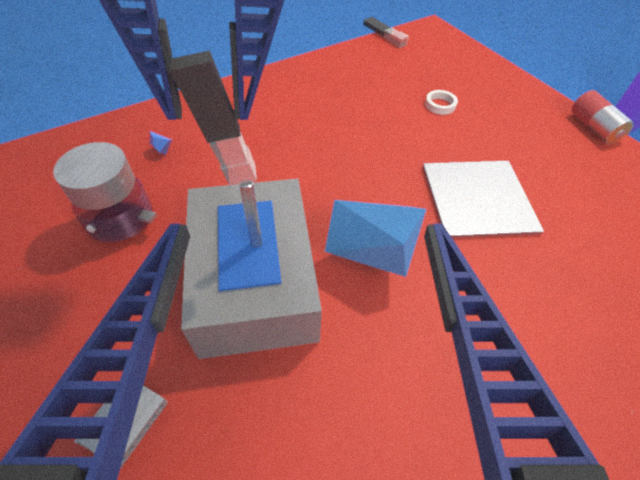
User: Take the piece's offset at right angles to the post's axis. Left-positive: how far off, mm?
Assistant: 1.1 mm

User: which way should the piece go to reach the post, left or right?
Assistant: right

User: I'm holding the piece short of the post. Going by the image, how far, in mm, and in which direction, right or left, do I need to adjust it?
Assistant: 1.1 mm, right

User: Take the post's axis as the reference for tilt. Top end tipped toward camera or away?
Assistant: toward

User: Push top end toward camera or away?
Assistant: away

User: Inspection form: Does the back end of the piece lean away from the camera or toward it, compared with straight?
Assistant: The back end leans 7° toward the camera.

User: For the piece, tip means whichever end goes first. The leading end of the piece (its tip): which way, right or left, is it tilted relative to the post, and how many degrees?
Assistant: Right, 10°

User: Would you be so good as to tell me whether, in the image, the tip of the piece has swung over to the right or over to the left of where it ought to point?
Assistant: It has swung 10° over to the right.

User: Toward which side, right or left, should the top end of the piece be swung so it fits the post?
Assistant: right

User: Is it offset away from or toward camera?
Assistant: Toward

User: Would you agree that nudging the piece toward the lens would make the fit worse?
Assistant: Yes
